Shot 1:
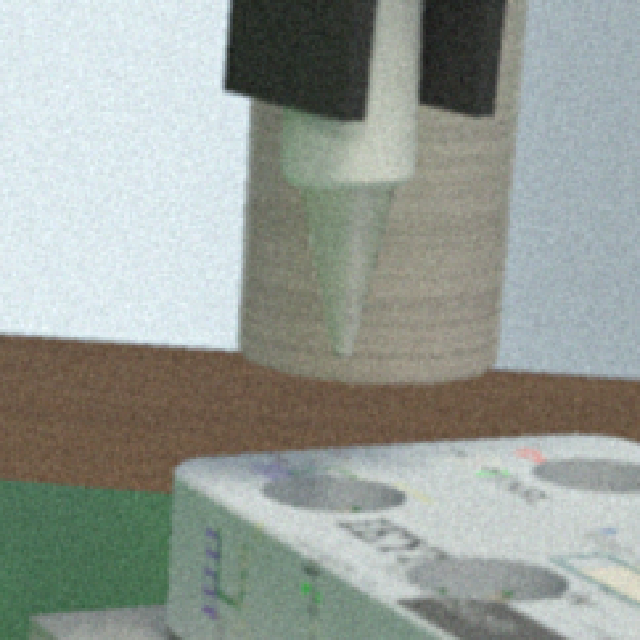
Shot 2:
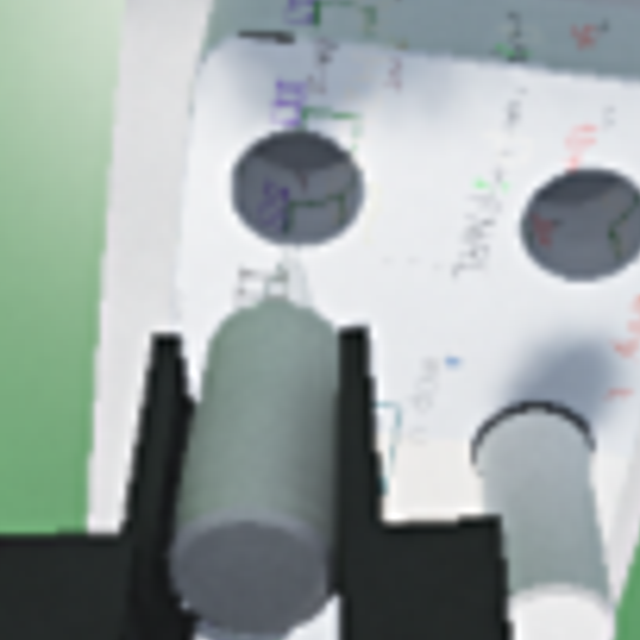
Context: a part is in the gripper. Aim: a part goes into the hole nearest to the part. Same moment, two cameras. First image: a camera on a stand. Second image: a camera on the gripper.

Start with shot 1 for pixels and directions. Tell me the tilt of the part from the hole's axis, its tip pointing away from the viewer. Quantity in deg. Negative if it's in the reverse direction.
-1
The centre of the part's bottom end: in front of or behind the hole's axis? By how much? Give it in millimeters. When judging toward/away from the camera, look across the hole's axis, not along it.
0 mm
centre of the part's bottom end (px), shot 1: x=342, y=355
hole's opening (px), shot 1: x=333, y=493
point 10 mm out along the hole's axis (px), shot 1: x=339, y=413
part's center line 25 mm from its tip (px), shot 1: x=348, y=145
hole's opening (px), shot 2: x=296, y=190
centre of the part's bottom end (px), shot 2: x=290, y=261
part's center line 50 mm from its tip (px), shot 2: x=257, y=526
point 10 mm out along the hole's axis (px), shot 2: x=293, y=231
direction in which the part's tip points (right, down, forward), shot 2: [-0.01, -0.39, 0.92]
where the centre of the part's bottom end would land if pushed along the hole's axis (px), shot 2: x=296, y=189
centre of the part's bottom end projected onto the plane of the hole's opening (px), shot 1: x=333, y=493
